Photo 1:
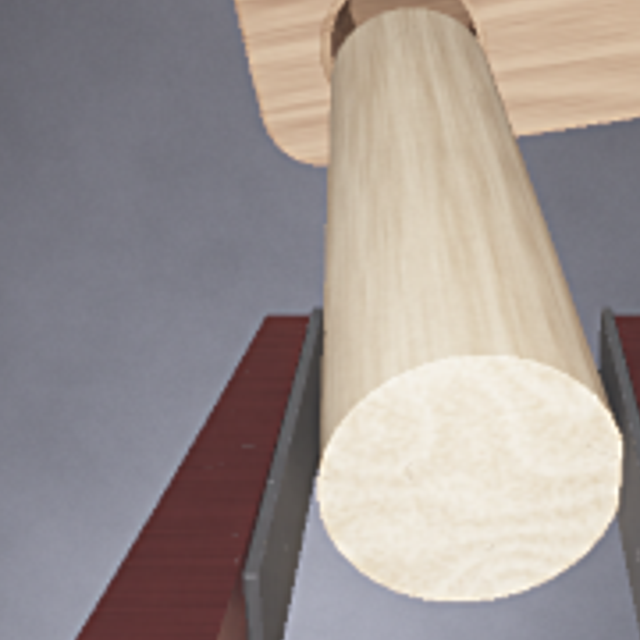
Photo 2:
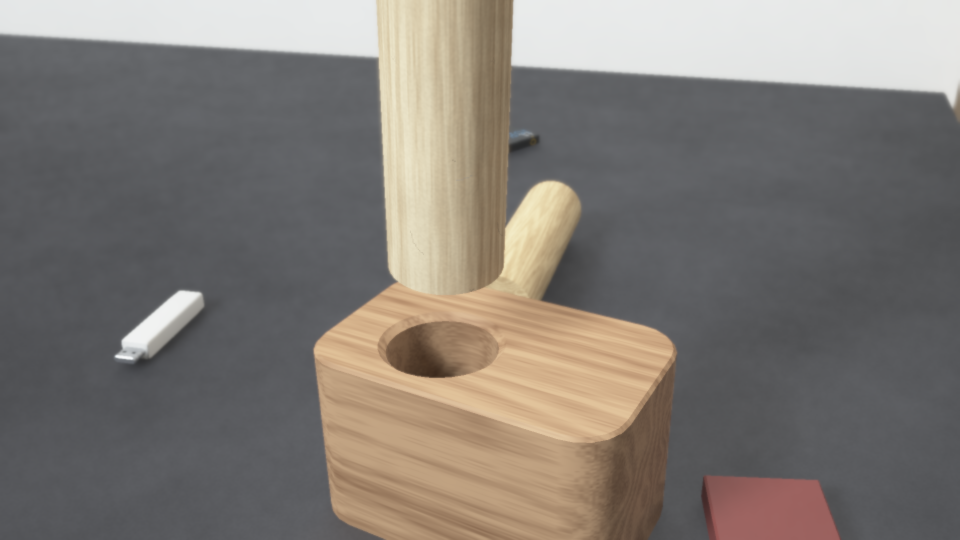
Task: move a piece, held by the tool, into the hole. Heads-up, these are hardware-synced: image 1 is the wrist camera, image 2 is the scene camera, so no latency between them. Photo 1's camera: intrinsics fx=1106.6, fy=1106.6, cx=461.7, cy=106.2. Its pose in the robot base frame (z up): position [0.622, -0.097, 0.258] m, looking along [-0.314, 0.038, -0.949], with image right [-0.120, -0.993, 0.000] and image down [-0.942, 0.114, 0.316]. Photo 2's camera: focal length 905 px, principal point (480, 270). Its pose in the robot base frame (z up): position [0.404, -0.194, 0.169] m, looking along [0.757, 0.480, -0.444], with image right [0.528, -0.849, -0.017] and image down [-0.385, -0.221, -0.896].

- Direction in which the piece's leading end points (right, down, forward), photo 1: [-0.10, -0.38, 0.92]
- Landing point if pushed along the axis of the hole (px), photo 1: (416, 49)
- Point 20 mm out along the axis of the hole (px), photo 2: (439, 272)
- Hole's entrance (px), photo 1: (403, 49)
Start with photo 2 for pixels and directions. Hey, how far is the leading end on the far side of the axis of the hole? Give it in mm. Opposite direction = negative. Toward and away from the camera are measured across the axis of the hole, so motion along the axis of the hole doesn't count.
-1.7
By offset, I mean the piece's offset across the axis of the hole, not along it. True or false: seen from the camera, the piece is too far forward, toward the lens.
True
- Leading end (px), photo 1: (411, 85)
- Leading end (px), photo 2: (446, 262)
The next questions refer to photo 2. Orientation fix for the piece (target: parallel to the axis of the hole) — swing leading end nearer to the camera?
Yes
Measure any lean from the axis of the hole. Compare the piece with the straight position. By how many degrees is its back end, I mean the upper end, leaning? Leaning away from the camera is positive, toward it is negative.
-6.7°
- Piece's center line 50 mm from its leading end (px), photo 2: (445, 63)
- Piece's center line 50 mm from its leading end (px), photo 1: (432, 222)
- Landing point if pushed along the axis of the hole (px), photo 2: (449, 345)
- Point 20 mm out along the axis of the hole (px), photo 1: (398, 79)
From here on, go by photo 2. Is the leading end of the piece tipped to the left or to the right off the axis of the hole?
Left
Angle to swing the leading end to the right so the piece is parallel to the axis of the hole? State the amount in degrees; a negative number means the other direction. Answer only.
1.5
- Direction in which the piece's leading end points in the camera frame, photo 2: [-0.02, 0.84, 0.54]
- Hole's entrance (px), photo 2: (442, 342)
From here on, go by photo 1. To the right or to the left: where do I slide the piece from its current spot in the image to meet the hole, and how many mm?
To the left, 2.5 mm
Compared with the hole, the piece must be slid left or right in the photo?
Left
